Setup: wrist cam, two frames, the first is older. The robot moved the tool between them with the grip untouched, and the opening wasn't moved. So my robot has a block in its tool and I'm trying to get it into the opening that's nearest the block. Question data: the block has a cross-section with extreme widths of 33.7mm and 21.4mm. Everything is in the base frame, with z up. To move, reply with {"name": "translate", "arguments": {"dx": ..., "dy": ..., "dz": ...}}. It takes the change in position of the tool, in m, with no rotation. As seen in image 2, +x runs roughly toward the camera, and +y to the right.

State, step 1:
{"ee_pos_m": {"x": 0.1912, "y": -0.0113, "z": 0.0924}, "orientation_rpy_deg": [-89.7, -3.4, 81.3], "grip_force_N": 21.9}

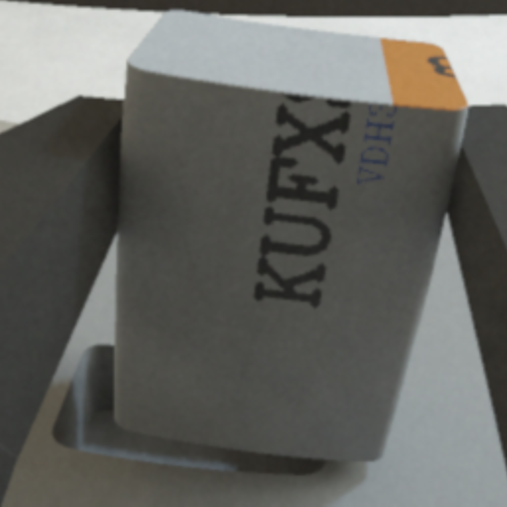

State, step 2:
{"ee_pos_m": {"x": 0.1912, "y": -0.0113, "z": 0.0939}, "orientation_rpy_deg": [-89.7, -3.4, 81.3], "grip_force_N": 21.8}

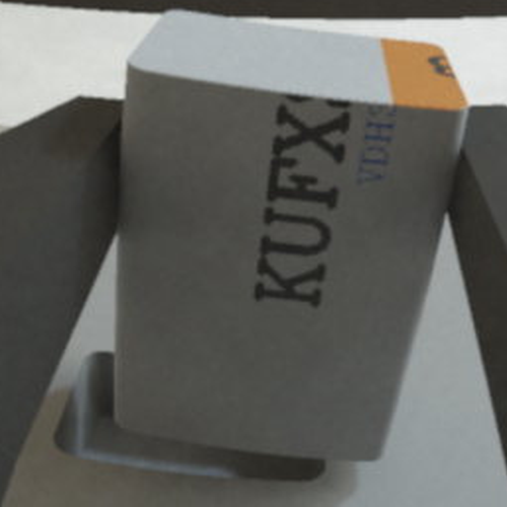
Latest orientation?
[-89.7, -3.4, 81.3]
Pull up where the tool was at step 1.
{"x": 0.1912, "y": -0.0113, "z": 0.0924}
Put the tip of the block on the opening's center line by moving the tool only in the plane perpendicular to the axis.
{"name": "translate", "arguments": {"dx": -0.0013, "dy": -0.0080, "dz": 0.0000}}
